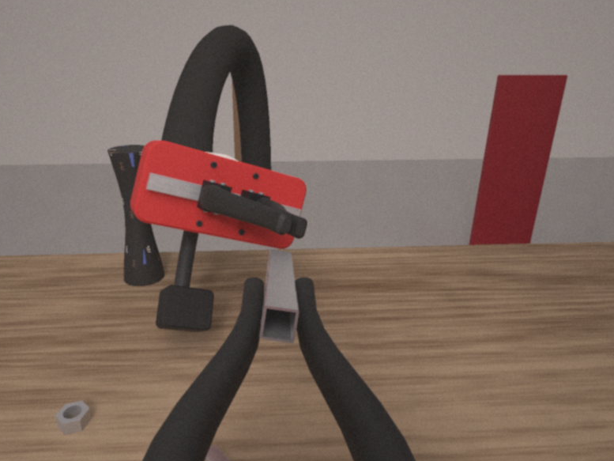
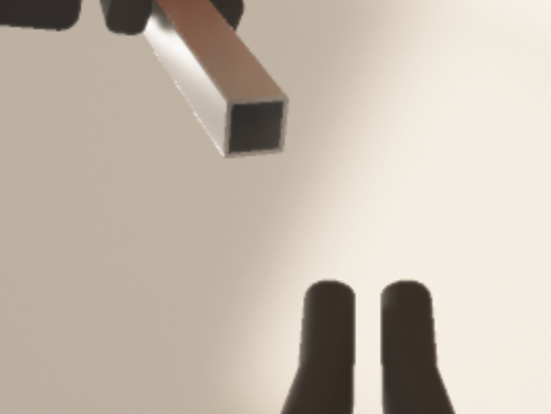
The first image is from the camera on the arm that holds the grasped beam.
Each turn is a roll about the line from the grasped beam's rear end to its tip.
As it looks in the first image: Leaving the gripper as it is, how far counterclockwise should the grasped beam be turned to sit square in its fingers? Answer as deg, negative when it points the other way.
9

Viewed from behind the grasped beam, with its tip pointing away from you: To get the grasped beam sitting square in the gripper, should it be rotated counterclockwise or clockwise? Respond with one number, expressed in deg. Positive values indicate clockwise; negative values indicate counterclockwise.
-9
